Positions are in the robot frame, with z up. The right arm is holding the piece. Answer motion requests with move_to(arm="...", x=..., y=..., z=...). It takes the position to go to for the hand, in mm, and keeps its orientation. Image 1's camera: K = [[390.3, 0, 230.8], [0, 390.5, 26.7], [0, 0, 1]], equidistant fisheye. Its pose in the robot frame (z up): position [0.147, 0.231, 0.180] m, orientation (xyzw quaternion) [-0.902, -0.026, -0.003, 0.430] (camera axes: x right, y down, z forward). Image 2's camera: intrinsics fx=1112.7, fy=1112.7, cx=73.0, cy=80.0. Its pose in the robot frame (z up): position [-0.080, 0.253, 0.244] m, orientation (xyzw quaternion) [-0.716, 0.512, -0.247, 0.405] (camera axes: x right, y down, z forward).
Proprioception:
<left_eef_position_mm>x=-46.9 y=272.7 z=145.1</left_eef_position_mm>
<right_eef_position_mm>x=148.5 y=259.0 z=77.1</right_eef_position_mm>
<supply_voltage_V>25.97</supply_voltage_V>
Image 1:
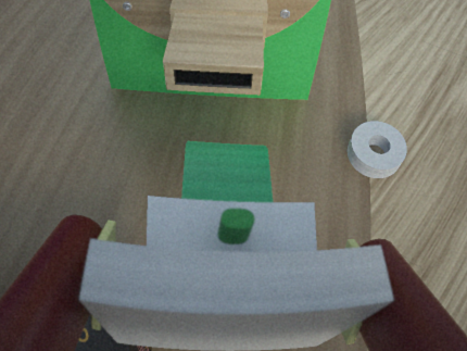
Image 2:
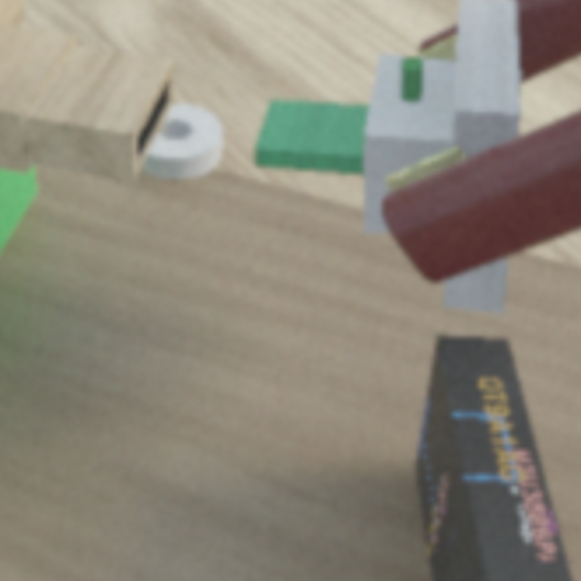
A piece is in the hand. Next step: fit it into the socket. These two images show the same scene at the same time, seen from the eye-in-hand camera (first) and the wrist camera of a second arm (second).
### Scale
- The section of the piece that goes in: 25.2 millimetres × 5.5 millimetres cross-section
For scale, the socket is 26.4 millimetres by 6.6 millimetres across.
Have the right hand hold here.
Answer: move_to(arm="right", x=148.5, y=259.0, z=77.1)
